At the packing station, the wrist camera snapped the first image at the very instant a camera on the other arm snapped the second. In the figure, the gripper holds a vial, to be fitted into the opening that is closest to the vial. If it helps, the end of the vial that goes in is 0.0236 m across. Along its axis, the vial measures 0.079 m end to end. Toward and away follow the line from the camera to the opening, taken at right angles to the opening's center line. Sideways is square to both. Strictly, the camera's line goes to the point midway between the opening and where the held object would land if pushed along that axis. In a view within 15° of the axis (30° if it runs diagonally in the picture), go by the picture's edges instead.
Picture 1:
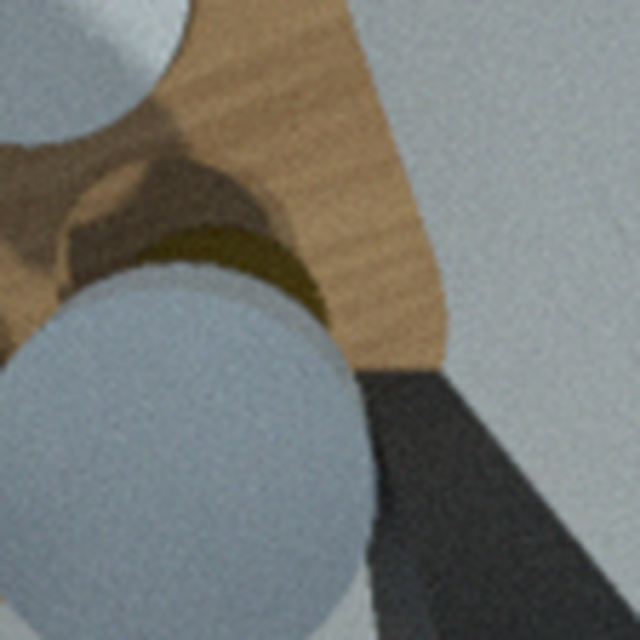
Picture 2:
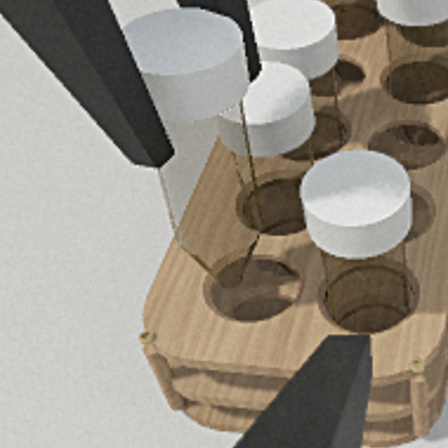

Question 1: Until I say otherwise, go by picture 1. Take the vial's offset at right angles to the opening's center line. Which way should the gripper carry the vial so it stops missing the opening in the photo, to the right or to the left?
It should carry it to the left.

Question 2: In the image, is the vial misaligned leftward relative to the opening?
No

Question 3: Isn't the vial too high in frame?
No

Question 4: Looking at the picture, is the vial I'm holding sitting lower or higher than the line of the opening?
lower

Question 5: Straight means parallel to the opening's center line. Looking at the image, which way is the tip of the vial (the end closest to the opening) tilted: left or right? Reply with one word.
right
